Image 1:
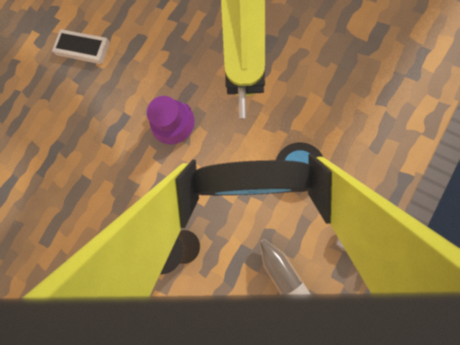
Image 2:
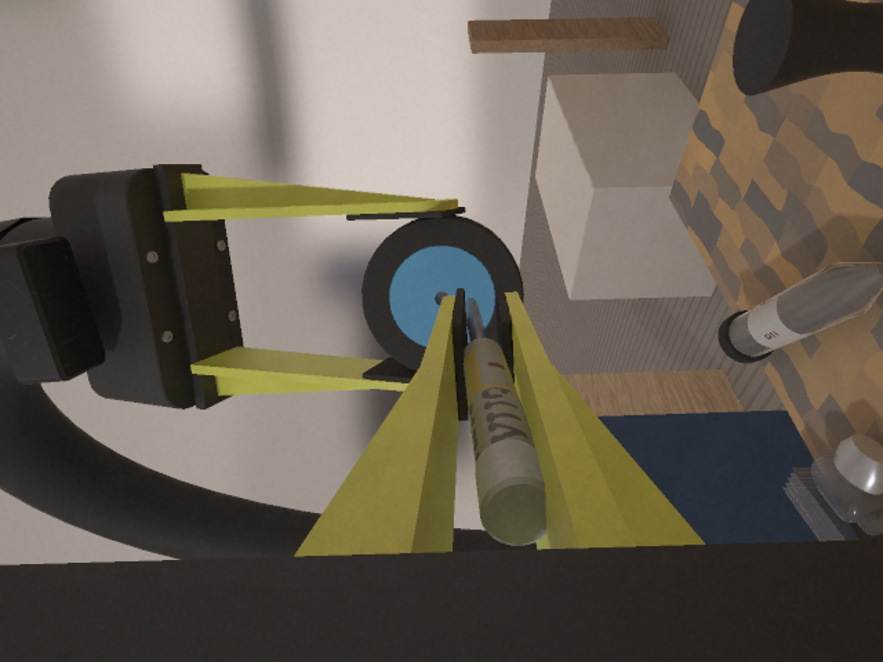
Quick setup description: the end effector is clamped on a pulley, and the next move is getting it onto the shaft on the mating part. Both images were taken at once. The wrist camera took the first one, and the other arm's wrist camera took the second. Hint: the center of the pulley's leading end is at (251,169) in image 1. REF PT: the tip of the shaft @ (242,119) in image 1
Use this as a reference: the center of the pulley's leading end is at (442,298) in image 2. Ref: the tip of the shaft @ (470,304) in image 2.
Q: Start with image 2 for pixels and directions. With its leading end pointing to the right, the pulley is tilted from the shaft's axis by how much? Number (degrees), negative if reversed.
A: -3
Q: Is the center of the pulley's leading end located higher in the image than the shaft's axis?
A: no
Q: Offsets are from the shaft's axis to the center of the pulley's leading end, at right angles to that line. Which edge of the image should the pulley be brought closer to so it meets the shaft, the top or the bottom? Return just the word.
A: top
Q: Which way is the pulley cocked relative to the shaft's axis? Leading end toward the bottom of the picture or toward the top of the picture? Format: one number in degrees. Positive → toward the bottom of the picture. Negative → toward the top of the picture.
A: -1
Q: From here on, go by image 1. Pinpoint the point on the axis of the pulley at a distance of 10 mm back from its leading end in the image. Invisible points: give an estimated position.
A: (252,189)
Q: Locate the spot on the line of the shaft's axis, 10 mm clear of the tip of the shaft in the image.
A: (242,136)
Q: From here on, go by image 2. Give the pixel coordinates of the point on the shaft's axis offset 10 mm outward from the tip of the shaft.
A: (468,297)
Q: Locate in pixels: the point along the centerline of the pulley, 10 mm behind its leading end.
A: (443,293)
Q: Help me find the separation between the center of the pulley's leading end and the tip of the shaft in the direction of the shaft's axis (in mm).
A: 29.7
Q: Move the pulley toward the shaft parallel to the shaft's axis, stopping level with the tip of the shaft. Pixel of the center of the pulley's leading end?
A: (442,319)
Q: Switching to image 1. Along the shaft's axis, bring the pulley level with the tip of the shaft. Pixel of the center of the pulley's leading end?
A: (250,113)
